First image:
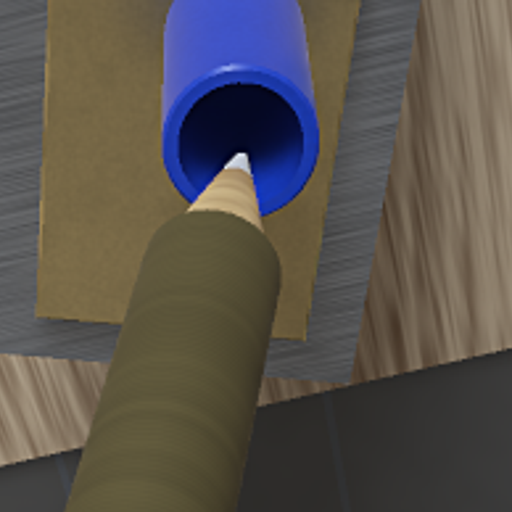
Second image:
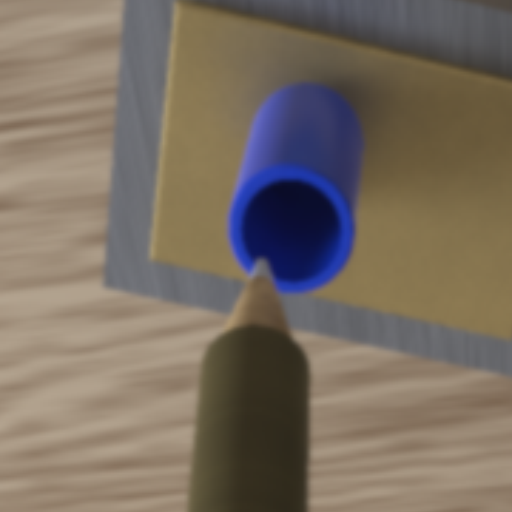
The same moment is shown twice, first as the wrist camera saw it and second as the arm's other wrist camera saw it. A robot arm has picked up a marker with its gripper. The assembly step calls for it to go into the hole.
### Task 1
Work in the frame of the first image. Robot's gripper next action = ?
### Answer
Tilt the marker's tail end 9° right and 3° closer to the camera, pivoting on its leading end. Move the marker 2.9 mm farther from the camera. Then slide it straight in.
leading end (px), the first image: [241, 158]
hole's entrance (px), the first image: [240, 146]
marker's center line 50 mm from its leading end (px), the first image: [163, 465]
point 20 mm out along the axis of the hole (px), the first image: [245, 234]
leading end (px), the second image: [262, 263]
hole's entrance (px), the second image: [291, 232]
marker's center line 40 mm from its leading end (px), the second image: [249, 482]
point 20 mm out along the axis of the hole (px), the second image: [278, 302]
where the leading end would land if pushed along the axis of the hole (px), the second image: [268, 231]
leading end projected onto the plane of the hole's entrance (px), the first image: [238, 118]

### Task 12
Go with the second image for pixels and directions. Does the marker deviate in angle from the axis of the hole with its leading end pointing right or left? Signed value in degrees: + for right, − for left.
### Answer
-5
